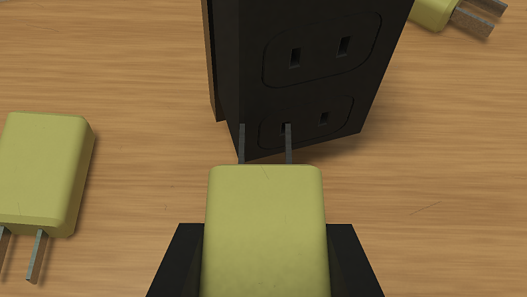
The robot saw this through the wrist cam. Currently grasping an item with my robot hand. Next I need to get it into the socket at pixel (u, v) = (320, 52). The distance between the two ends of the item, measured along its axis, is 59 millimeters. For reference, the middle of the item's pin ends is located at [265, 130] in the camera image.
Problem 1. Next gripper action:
Tilt the item's rear end 13° right and 17° away from the camera, pivoting on its tip. Move the item 20.8 mm right and 20.1 mm towards the camera. Then push it straight in.
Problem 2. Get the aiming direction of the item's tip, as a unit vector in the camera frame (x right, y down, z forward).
[0.02, -0.79, 0.61]
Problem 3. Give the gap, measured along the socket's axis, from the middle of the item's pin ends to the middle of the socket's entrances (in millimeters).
4.2 mm
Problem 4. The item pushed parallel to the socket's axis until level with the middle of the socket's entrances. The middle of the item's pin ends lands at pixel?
[260, 117]
